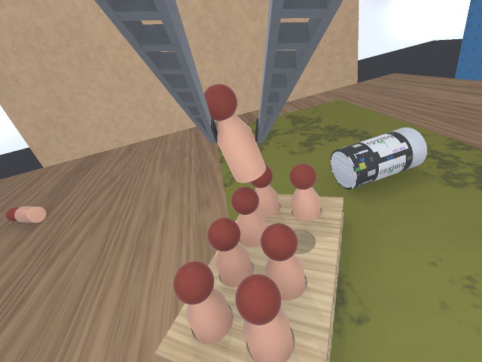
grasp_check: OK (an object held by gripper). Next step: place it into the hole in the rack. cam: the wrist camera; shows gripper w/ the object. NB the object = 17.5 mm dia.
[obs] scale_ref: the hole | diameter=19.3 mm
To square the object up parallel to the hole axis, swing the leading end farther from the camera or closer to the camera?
closer
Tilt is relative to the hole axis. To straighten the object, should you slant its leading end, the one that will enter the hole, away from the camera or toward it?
toward
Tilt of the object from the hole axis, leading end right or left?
right
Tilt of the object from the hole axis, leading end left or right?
right
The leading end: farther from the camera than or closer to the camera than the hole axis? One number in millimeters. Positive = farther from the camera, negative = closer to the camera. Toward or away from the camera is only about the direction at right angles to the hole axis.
+11
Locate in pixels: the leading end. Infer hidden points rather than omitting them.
(250, 173)
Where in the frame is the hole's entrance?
(298, 241)
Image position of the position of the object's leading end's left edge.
(236, 178)
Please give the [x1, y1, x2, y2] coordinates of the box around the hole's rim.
[281, 229, 315, 254]
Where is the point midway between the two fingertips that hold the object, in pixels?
(236, 139)
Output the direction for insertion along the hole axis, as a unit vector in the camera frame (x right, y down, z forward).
[0.21, 0.85, 0.49]
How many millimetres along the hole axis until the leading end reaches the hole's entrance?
42 mm
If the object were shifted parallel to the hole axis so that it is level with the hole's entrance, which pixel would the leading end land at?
(264, 233)
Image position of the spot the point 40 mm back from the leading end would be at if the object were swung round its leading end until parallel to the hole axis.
(233, 95)
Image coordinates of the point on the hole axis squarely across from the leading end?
(289, 176)
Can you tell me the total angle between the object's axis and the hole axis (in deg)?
10°
